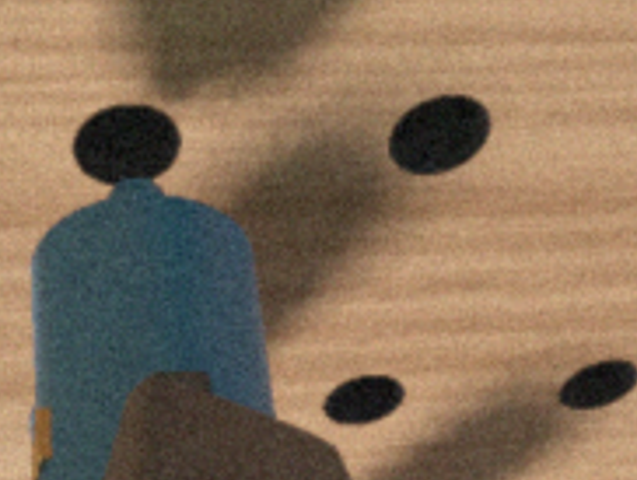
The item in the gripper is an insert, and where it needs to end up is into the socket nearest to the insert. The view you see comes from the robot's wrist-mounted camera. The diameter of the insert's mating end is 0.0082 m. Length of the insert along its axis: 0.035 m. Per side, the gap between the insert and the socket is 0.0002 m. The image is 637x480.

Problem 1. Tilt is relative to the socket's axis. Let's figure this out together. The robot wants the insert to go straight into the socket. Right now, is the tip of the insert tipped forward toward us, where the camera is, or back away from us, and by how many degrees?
Forward toward us, 3 degrees.
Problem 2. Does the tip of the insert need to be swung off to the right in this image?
No.
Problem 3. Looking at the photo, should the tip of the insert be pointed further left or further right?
It should be pointed further left.
